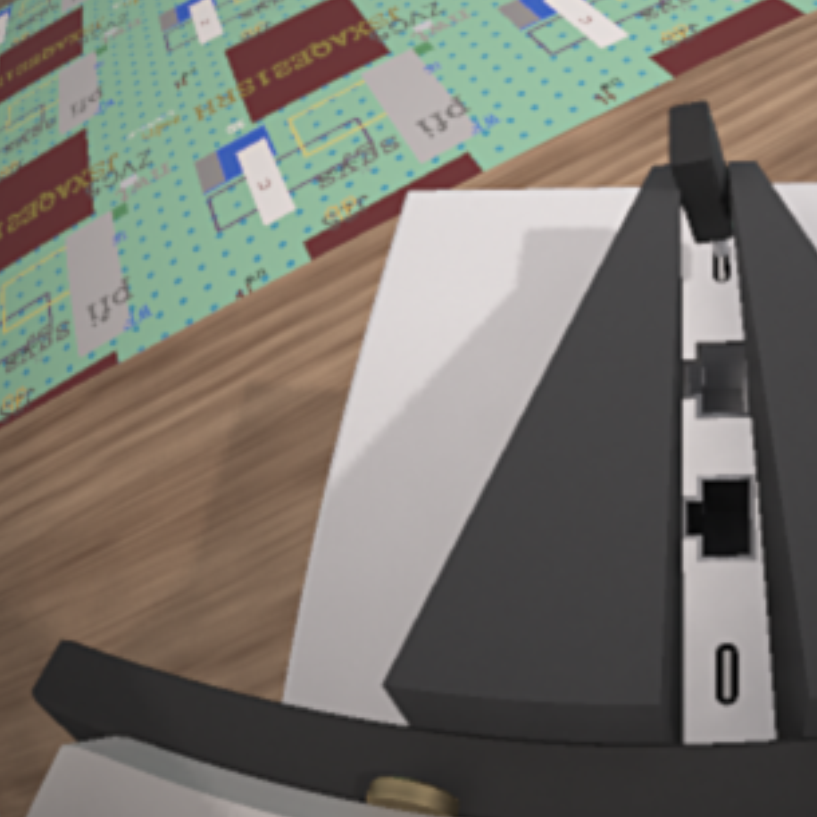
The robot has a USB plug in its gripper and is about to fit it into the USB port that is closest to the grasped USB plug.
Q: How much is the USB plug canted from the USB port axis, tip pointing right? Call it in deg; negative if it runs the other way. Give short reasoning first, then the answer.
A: Tip at (721, 239)
20 mm back along its center line: (696, 154)
If it were straight, that would be at (719, 154)
The difference has a component of 23.7 px left
At about 6.76 px/mm, that's 23.7 / 6.76 = 3.5 mm
Its rear end leans asin(3.5 / 20) = 10° that way, so its tip points right
=> 10
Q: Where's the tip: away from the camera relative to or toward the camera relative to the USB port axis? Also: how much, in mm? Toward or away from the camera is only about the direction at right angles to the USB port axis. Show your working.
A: Tip at (721, 239), USB port at (721, 261)
Gap along the axis ≈ 6.7 mm
Pushed straight in, it lands at (721, 263)
Its miss has a component of 1.0 px toward the camera
Scale that way ≈ 4.63 px/mm
Offset = 1.0 / 4.63 = 0.2 mm
=> Toward, 0.2 mm
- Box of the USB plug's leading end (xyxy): [713, 220, 729, 258]
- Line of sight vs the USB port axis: 37°
